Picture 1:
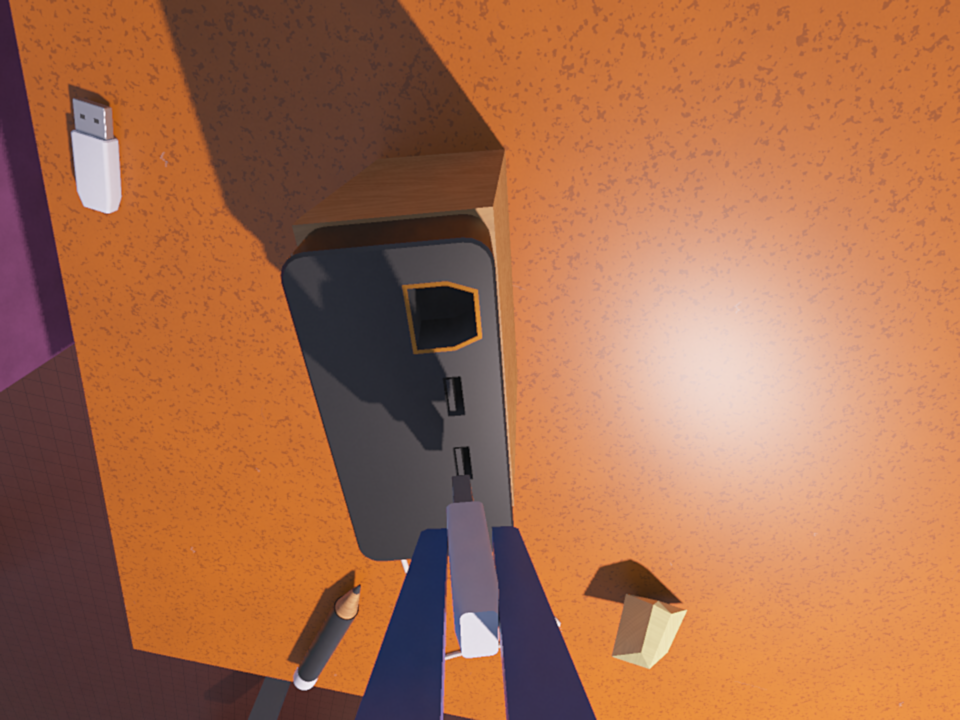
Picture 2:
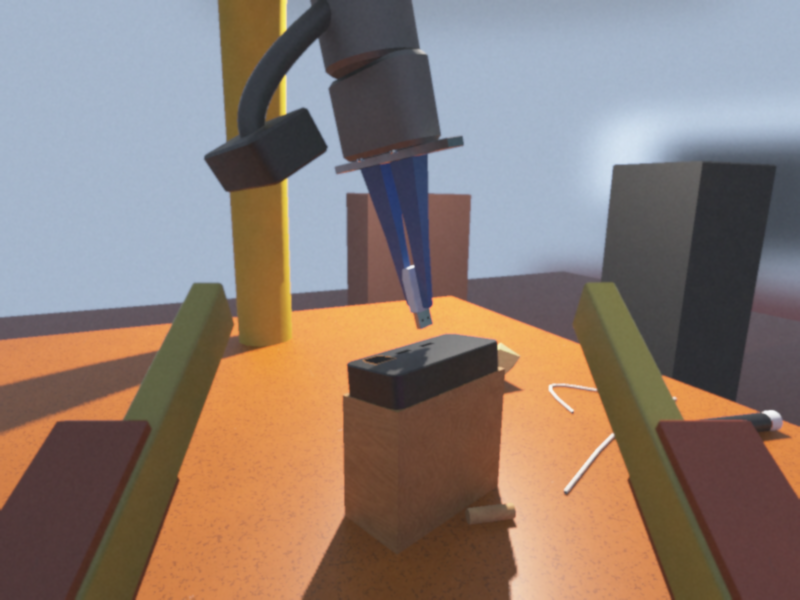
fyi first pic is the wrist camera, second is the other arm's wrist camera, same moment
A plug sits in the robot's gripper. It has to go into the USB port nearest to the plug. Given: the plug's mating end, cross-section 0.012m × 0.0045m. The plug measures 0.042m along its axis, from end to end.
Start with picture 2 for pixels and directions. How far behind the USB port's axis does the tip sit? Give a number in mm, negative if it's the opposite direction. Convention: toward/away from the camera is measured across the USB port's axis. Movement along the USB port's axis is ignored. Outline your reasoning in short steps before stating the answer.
Picture 2: tip at (425, 326), USB port at (426, 344)
Picture 1: tip at (461, 494), USB port at (463, 463)
Let g be the gap along the axis, d the offset away from picture 2's camera, and s the offset to the right in picture 2
s ≈ -0.4 mm
In picture 2 it looks 12.3 mm out along the axis: 0.97 g + 0.23 d = 12.3
In picture 1 it looks -0.5 mm across the axis (right is positive): 0.76 d - 0.65 s = -0.5
Solving: g = 12.9 mm, d = -1.0 mm
Final answer: -1.0
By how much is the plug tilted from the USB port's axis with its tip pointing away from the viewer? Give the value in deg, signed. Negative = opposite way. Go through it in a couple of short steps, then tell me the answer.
If it were straight, the plug would be seen about 78° from end-on
It's seen about 76° from end-on
Its tail end leans 78 - 76 = 2° toward the viewer, so its tip points away from the viewer
Final answer: 2
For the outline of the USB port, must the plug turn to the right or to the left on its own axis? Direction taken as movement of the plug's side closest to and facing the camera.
Right
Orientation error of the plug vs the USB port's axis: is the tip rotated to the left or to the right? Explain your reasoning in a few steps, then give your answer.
Tip at (425, 326)
30 mm back along its center line: (415, 284)
If it were straight, that would be at (422, 283)
The difference has a component of 7.4 px to the left
At about 1.48 px/mm, that's 7.4 / 1.48 = 5.0 mm
Its tail end leans asin(5.0 / 30) = 10° that way, so its tip points to the right
Final answer: Right
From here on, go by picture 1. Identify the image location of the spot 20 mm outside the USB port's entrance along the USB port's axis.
(463, 518)
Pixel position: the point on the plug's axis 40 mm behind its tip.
(478, 624)
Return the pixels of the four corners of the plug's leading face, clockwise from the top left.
(451, 475), (469, 474), (470, 513), (453, 514)
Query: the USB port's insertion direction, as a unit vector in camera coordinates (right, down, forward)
[-0.03, -0.50, 0.86]
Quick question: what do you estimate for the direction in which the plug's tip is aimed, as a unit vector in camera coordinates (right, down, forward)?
[-0.11, -0.36, 0.92]
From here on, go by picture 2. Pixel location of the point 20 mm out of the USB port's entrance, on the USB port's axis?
(425, 316)
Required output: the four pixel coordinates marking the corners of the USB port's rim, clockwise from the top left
(418, 346), (430, 342), (435, 343), (423, 347)
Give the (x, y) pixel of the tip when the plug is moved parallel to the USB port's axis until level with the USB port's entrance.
(426, 345)
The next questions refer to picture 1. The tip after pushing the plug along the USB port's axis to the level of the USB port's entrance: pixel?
(461, 461)
